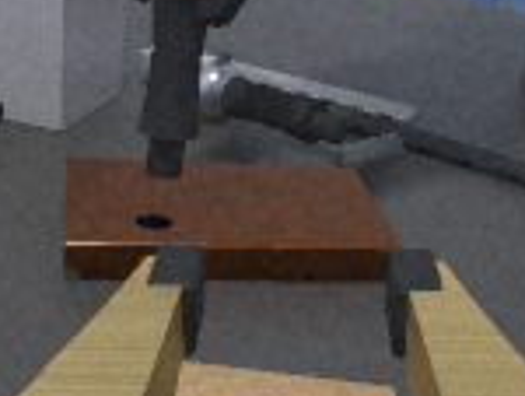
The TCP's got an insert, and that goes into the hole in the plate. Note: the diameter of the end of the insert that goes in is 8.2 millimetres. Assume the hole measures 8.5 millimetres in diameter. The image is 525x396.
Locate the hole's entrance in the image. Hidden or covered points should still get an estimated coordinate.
(154, 221)

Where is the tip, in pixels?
(163, 173)

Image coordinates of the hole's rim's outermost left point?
(135, 220)

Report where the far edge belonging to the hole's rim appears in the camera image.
(154, 214)

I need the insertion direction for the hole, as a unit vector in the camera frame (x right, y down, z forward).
[-0.13, 0.91, 0.40]

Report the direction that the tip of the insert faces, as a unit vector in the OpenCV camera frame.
[-0.16, 0.93, 0.34]

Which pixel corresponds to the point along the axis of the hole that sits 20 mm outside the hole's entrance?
(158, 139)

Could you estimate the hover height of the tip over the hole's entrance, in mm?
12

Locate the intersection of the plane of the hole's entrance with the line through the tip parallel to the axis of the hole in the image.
(161, 220)

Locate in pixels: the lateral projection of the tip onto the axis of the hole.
(156, 174)

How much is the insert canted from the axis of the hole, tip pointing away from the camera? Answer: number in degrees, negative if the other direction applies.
-3

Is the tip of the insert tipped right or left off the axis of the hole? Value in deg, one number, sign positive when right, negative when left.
-3

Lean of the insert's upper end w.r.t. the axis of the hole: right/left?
Right
